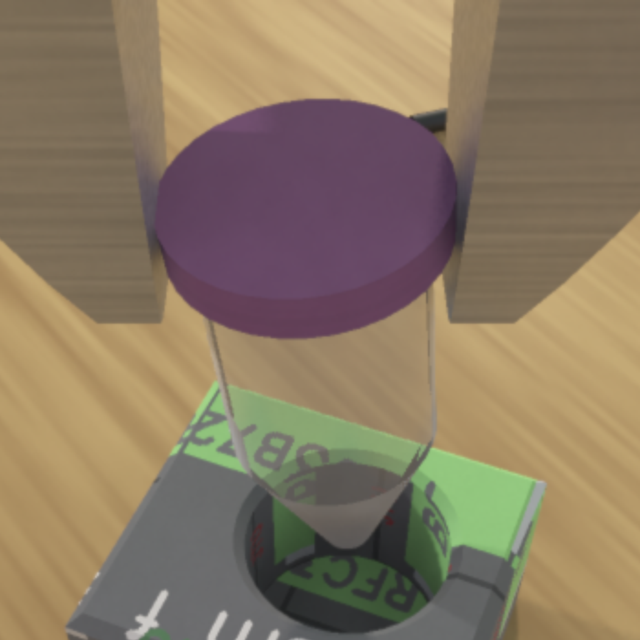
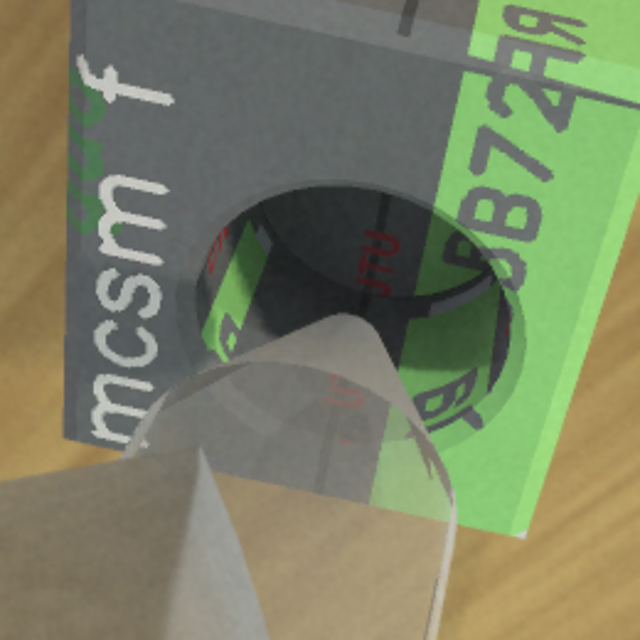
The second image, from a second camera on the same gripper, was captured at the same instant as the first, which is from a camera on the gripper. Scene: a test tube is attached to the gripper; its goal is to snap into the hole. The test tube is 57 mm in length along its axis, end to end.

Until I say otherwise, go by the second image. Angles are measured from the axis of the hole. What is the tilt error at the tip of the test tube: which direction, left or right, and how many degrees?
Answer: Right, 2°

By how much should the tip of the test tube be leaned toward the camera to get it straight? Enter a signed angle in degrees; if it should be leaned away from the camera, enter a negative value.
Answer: 5°
